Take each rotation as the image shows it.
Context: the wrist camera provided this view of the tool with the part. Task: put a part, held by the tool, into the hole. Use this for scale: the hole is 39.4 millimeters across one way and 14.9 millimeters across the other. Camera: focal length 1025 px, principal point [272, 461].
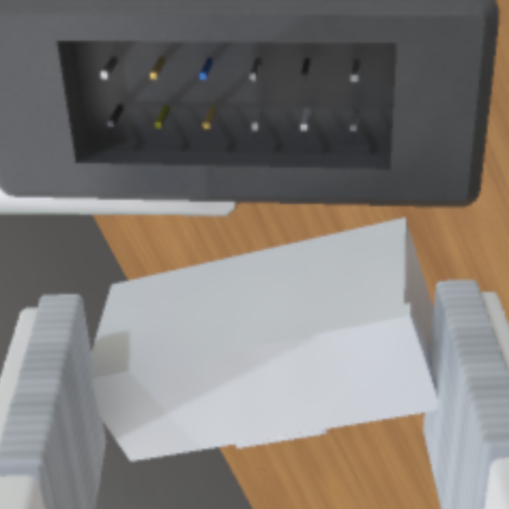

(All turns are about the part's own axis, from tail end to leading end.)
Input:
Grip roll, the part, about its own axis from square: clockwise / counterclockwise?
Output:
counterclockwise
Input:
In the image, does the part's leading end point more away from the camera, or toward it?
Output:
away
